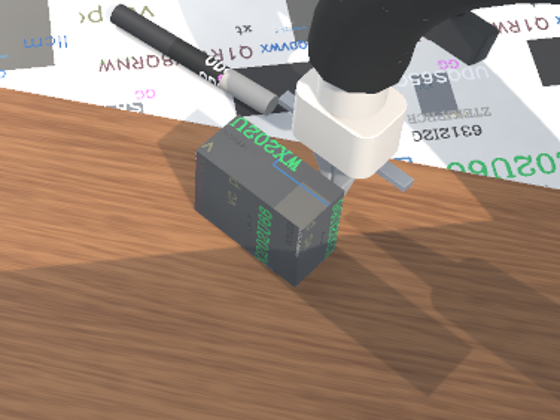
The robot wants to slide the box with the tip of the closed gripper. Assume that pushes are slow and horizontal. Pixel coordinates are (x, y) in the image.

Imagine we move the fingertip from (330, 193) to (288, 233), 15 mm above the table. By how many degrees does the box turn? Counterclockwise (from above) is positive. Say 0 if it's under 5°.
-16
